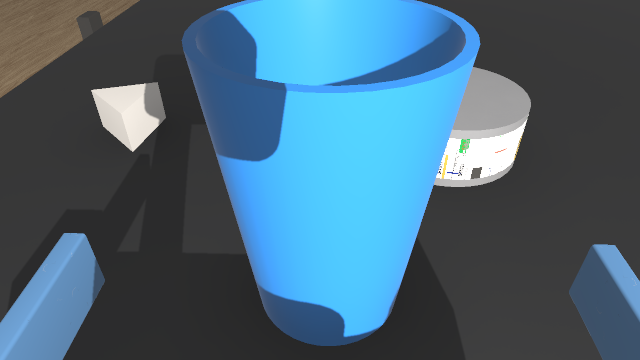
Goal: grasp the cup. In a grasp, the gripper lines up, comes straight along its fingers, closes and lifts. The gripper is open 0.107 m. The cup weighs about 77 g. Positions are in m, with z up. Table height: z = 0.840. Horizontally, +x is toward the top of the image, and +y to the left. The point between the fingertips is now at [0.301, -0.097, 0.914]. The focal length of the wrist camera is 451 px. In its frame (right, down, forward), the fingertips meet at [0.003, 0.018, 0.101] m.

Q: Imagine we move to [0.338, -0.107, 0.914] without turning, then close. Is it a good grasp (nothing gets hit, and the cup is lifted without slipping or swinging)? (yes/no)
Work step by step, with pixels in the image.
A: Open fingertips: [180, 164] and [553, 171]
Their height above the table: 0.074 m
Way in: clear.
The fingers overlap it by 0.019 m from their tips.
They meet a corner or a slope.
That's too steep for friction to hold.
Answer: no

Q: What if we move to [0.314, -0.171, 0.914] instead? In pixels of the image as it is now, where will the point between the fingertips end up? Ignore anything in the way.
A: [634, 221]

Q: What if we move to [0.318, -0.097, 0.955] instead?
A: [333, 57]

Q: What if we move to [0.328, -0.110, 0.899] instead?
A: [376, 228]
